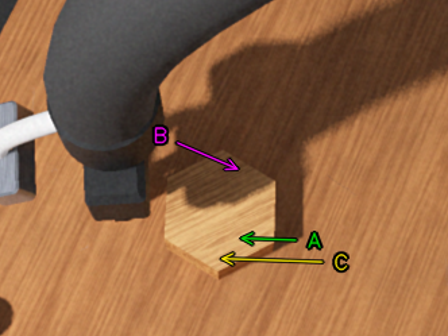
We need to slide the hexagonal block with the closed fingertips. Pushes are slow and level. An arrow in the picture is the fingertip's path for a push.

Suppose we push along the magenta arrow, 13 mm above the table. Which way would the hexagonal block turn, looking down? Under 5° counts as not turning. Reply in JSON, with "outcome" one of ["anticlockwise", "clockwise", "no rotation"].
{"outcome": "clockwise"}

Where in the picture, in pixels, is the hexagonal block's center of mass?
(220, 215)

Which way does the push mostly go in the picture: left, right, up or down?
right

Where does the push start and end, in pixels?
From (177, 142) to (237, 168)
